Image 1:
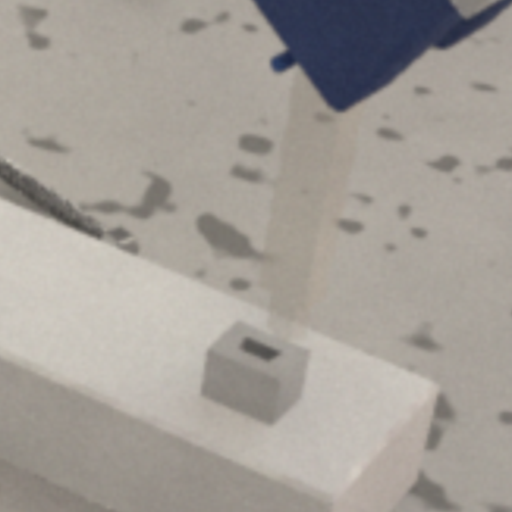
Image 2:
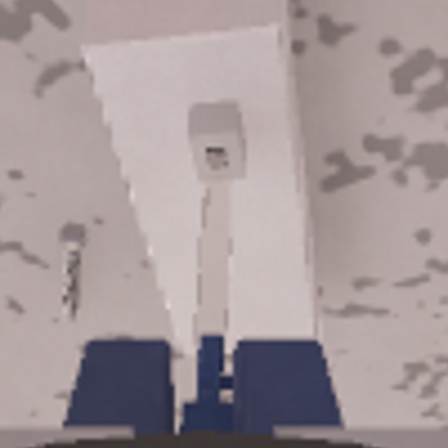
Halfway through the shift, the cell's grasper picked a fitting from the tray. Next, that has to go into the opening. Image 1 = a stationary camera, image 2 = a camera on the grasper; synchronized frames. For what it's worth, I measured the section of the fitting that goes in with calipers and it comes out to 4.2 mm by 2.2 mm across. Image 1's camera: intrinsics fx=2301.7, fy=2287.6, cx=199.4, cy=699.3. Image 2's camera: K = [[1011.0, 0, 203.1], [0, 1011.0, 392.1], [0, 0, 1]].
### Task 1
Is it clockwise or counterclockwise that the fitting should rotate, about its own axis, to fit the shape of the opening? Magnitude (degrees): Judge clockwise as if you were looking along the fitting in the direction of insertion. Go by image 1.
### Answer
Can't tell exactly from this view: probably between 18° clockwise and 15° counterclockwise. I'd look again from closer, or from another side.
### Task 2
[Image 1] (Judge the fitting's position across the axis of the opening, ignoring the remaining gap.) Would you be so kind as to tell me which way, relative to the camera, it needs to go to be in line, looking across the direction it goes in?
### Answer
Away from the camera
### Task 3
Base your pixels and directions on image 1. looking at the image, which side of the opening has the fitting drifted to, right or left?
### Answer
right
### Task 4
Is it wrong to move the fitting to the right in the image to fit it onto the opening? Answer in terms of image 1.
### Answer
Yes
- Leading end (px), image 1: [283, 332]
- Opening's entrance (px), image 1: [258, 349]
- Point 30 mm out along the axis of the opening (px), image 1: [300, 107]
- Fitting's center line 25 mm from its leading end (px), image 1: [322, 129]
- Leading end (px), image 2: [218, 163]
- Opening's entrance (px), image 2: [217, 157]
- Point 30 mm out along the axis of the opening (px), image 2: [210, 330]
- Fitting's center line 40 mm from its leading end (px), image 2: [208, 412]
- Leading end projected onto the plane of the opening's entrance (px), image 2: [219, 142]
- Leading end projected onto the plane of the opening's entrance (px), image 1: [278, 362]
